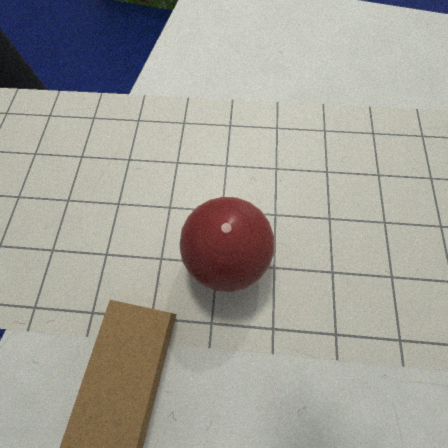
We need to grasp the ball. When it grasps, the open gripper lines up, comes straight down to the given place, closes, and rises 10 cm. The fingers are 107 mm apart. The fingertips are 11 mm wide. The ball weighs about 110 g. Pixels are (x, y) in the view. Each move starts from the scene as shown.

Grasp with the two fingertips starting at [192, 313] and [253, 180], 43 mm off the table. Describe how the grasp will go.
It's held firmly, and lifts cleanly.

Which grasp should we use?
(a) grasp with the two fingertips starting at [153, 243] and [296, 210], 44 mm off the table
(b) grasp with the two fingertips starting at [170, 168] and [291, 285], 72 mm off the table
(a)

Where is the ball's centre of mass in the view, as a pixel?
[226, 243]

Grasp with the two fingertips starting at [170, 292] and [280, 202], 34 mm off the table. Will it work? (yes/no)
yes

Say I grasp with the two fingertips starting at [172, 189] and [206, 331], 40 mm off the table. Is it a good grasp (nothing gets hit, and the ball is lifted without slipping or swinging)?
No.

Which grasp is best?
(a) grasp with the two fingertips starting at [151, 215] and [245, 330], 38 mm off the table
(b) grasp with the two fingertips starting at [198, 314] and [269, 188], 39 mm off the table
(b)

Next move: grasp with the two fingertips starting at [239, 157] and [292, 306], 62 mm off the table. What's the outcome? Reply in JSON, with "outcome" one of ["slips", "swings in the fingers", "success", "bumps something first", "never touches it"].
{"outcome": "slips"}

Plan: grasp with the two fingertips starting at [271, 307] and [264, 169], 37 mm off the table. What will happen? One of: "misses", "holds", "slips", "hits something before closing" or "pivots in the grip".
slips

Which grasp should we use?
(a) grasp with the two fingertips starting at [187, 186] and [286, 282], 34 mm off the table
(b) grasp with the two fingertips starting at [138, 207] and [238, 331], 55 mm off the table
(a)

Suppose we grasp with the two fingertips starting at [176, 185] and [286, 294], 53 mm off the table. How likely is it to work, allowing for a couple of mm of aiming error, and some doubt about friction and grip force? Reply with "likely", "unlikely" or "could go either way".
could go either way
